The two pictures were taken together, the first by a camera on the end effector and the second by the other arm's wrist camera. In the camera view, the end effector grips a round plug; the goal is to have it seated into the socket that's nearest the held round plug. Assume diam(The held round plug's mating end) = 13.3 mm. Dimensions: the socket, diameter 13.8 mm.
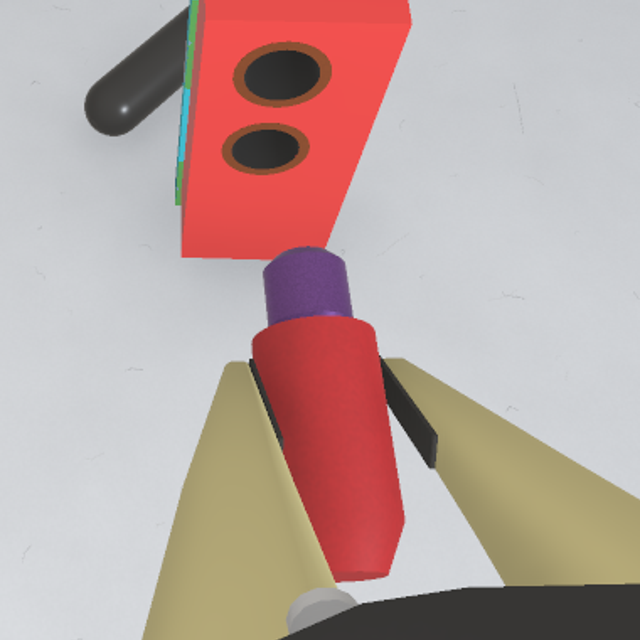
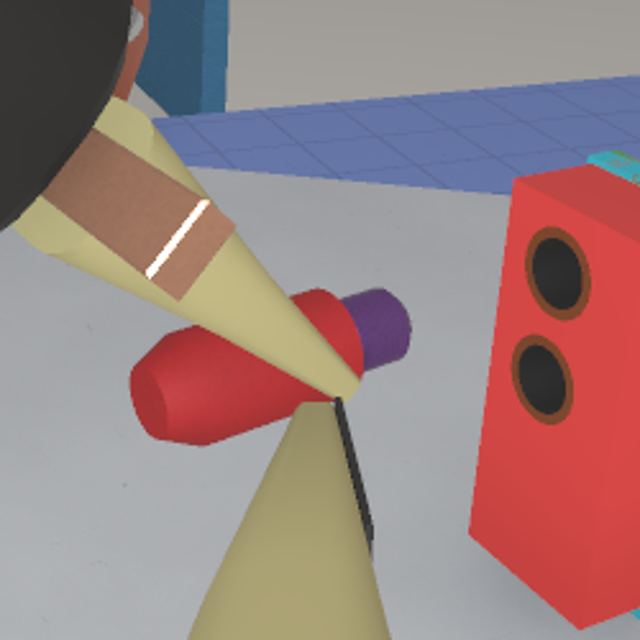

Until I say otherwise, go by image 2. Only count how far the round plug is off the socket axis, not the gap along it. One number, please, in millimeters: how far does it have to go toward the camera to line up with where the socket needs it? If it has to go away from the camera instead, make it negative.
-0.8 mm
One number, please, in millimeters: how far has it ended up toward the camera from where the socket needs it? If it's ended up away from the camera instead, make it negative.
+0.8 mm
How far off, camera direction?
0.8 mm too close to the camera.
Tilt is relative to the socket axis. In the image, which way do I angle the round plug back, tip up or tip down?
Tip down
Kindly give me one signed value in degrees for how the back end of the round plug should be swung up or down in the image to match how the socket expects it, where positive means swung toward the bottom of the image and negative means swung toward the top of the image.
-4.1°
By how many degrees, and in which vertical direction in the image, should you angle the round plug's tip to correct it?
4.1° down
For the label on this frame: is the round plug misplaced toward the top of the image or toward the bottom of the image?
Bottom
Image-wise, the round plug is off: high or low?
Low
